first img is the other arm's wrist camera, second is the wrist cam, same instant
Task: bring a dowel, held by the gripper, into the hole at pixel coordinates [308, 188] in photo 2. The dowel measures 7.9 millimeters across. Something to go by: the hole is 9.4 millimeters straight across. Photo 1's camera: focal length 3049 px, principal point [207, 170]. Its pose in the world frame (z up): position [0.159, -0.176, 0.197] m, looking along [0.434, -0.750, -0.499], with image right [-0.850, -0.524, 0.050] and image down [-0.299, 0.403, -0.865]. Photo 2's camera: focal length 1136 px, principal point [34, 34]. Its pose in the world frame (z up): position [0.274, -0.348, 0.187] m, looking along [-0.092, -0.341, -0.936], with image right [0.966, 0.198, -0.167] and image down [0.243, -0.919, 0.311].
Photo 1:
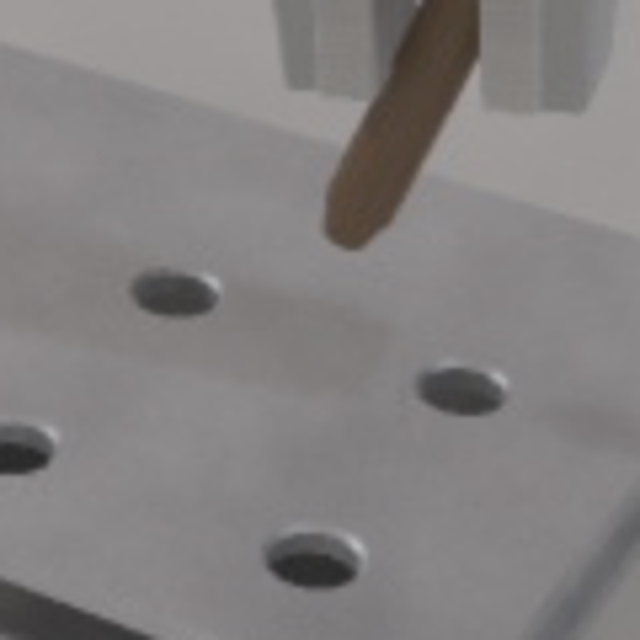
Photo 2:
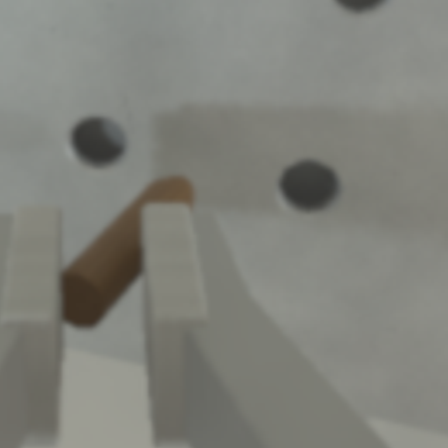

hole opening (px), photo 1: [176, 291]
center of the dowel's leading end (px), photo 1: [344, 235]
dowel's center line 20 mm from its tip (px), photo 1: [418, 90]
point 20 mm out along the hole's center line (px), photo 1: [184, 136]
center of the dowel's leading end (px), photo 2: [179, 190]
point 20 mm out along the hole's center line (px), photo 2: [316, 248]
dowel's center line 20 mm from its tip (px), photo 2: [124, 249]
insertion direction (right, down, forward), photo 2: [0.17, -0.31, 0.94]
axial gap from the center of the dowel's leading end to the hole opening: 15.8 mm
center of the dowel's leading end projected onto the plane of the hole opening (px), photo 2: [184, 148]
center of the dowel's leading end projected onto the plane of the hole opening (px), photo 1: [333, 359]
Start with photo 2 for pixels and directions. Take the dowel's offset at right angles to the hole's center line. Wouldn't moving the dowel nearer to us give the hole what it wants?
No
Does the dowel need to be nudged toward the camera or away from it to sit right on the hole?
Away from it
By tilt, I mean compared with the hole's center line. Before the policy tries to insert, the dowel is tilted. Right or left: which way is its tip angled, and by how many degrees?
Right, 19 degrees
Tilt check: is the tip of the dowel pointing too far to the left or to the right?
right
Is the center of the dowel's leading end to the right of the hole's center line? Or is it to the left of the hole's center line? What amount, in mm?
20.0 mm left
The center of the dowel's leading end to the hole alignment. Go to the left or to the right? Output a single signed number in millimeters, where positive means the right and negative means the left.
20.0
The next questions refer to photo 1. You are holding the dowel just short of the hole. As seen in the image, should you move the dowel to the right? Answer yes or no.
No
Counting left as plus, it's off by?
-17.8 mm
